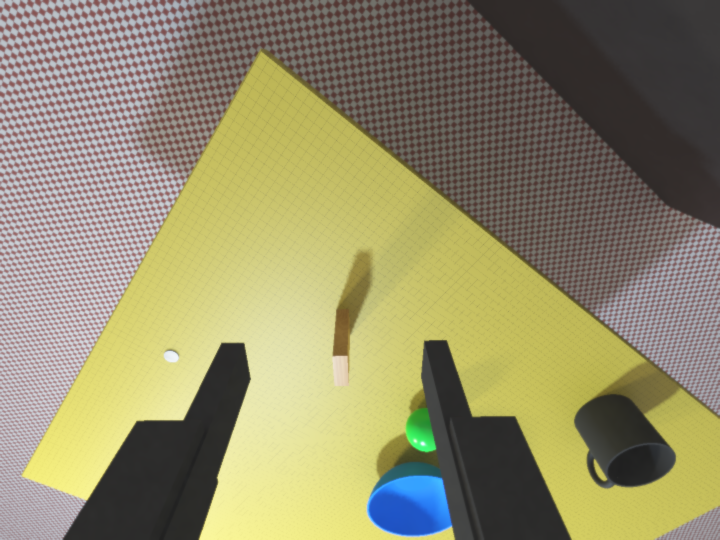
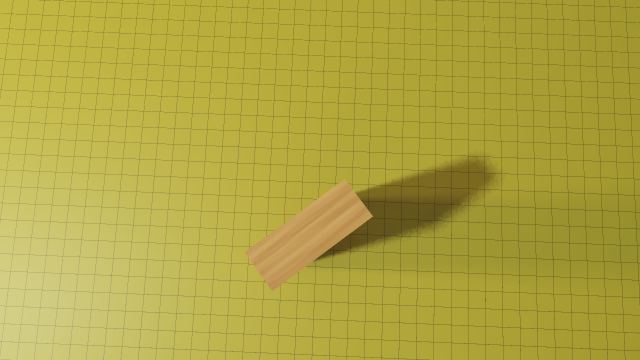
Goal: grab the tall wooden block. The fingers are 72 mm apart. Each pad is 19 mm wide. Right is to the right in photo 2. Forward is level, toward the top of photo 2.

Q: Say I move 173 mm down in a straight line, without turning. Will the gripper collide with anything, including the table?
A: No.
